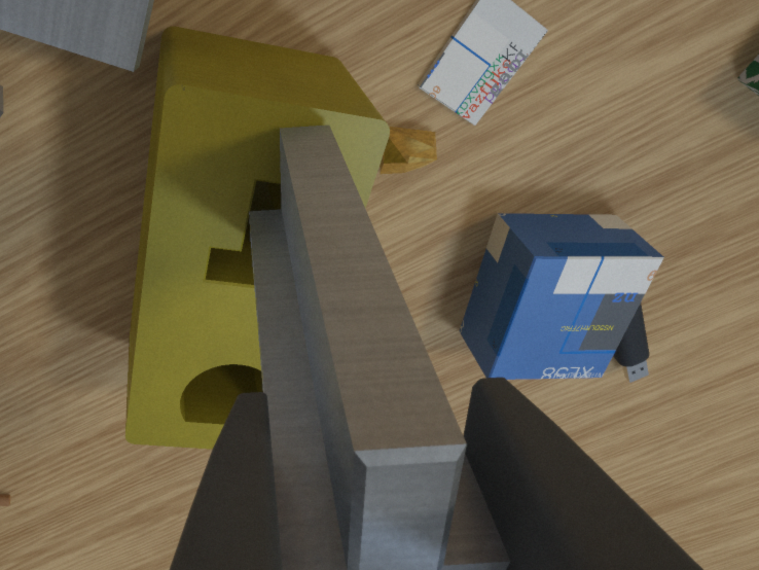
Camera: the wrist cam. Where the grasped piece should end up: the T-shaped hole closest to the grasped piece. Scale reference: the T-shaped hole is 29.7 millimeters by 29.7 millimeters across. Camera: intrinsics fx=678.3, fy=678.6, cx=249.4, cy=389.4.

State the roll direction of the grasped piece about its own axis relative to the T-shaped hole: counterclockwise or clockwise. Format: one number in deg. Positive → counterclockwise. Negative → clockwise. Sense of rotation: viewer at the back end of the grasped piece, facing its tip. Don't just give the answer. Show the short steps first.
Across its tip, its midline runs from [252, 186] to [355, 180]
Matched to the T-shaped hole, that would run from [253, 174] to [353, 192]
So it's rolled about 14° counterclockwise
So: 14
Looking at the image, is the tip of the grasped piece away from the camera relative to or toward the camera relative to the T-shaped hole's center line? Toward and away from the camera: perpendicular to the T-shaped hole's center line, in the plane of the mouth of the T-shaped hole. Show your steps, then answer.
Tip at [304, 183], T-shaped hole at [269, 238]
Gap along the axis ≈ 1.3 mm
Pushed straight in, it lands at [303, 181]
Its miss has a component of 42.3 px toward the camera
Scale that way ≈ 3.55 px/mm
Offset = 42.3 / 3.55 = 11.9 mm
So: Toward
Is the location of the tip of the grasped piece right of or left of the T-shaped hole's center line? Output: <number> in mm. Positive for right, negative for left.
12.7
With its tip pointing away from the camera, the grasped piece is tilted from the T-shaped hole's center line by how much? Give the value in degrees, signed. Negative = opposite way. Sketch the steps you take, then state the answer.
If it were straight, the grasped piece would be seen about 26° from end-on
It's seen about 21° from end-on
Its back end leans 26 - 21 = 5° toward the camera, so its tip points away from the camera
So: 5
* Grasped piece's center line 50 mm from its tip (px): [330, 279]
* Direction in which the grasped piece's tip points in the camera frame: [-0.04, -0.61, 0.79]
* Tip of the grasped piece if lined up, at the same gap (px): [270, 241]
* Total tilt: 5 degrees
